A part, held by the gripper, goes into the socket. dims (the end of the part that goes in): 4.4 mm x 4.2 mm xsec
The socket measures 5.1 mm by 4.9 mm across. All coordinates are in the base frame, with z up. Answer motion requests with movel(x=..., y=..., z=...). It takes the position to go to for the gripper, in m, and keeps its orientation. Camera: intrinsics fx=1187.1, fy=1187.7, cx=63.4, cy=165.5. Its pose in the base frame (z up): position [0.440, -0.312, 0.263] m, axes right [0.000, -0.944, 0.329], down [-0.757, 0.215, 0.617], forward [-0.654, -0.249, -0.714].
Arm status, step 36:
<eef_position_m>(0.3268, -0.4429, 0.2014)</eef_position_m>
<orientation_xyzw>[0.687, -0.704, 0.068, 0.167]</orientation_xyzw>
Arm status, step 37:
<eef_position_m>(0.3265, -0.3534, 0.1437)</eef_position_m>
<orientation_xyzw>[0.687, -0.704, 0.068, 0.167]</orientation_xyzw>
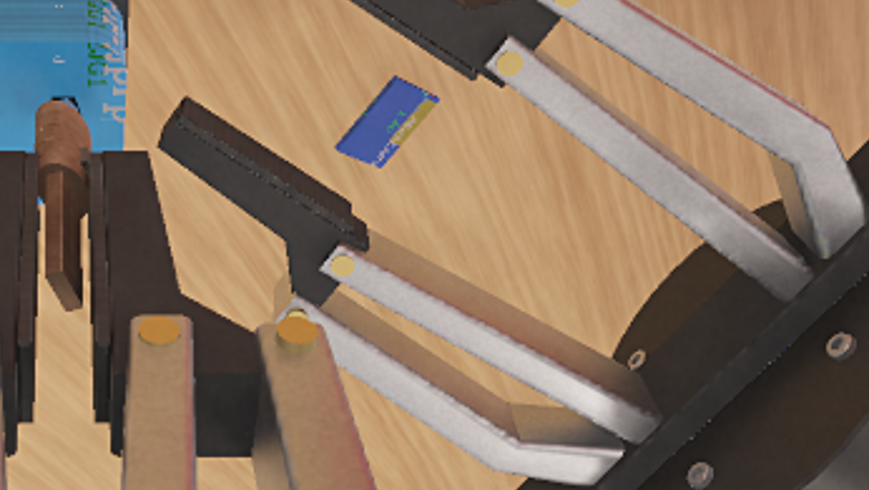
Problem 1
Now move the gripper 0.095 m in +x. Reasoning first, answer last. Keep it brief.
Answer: Now at (0.3265, -0.3534, 0.1437)
Move by (0.0950, 0.0000, 0.0000)
x: 0.3265 + 0.0950 = 0.4215
y: -0.3534 + 0.0000 = -0.3534
z: 0.1437 + 0.0000 = 0.1437
So: movel(x=0.4215, y=-0.3534, z=0.1437)
